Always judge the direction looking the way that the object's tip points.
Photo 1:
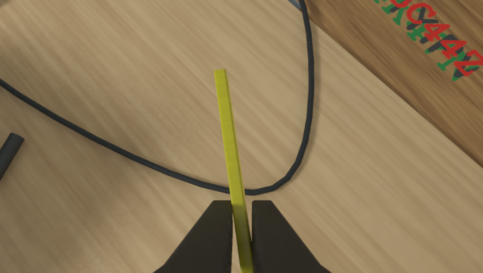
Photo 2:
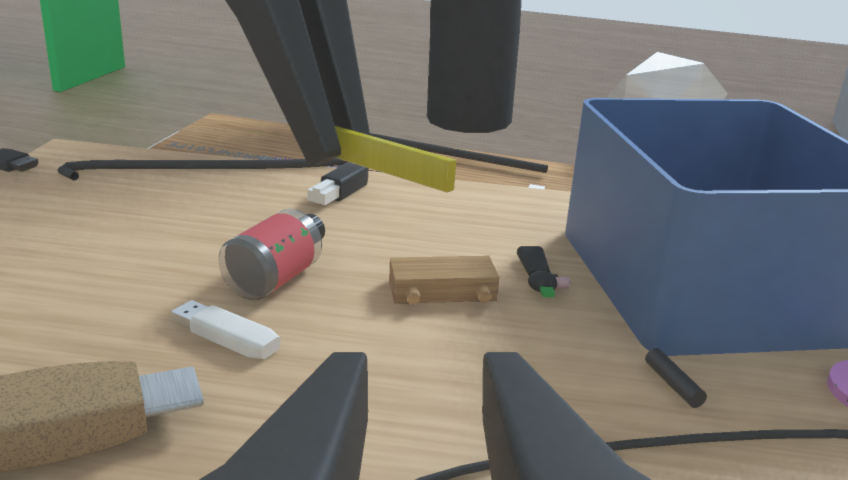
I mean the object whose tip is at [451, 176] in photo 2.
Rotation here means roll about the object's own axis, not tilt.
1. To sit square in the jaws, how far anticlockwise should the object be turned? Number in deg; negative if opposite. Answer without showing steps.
-4.8
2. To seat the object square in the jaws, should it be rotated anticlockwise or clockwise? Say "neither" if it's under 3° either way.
Clockwise
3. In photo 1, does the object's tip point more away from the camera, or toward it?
Away
